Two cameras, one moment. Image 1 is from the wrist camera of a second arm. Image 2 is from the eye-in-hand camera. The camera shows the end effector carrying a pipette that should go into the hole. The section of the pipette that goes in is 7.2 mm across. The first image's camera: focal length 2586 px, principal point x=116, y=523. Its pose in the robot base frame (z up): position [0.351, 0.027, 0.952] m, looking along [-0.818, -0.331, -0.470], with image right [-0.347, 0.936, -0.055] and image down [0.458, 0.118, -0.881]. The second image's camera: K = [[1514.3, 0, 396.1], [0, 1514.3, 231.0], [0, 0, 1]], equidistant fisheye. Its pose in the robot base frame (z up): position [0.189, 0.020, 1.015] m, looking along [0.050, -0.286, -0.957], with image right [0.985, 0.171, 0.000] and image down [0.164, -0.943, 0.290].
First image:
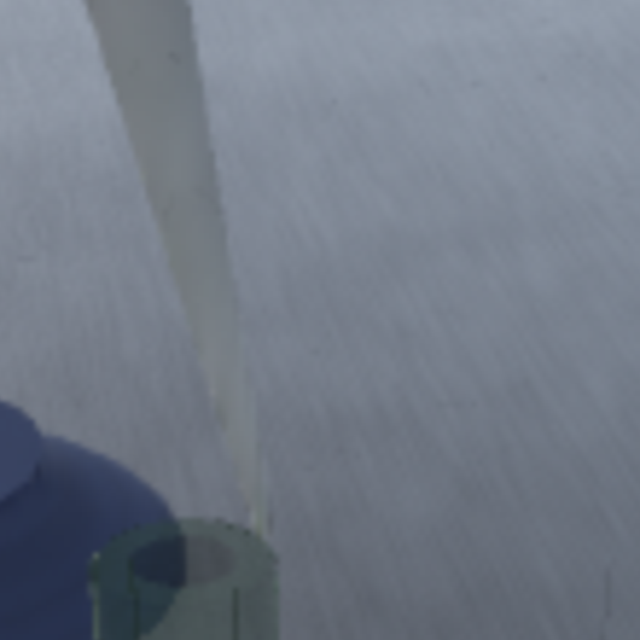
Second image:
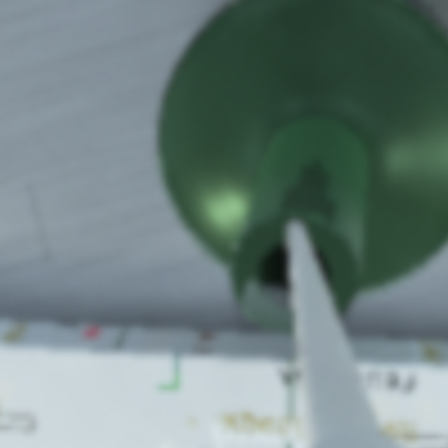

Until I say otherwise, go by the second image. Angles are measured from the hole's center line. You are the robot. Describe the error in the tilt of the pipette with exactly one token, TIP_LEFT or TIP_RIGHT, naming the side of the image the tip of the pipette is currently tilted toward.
TIP_LEFT

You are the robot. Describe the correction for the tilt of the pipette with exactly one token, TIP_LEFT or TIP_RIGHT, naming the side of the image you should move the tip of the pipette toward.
TIP_RIGHT

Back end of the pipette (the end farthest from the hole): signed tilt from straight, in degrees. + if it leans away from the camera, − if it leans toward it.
6°

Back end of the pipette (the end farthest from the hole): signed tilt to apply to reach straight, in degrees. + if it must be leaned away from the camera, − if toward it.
-6°

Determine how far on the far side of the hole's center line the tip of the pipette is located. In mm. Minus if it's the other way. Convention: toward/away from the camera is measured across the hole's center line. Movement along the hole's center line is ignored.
-6.5

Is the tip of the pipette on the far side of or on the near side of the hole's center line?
Near side
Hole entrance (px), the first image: x=183, y=560
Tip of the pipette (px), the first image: x=265, y=532
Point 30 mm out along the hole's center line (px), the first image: x=165, y=194
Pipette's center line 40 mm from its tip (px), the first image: x=152, y=61
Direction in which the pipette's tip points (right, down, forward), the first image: [0.22, 0.79, 0.57]
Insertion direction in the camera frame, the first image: [0.05, 0.88, 0.47]
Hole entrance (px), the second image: x=294, y=275
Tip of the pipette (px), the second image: x=295, y=227
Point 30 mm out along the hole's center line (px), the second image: x=273, y=379
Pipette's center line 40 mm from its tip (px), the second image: x=340, y=425
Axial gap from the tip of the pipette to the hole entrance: 3.0 mm
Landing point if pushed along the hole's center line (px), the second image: x=296, y=219
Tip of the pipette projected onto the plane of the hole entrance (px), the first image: x=266, y=566

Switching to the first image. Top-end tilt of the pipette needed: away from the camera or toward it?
The top end needs tilting 8° away from the camera.
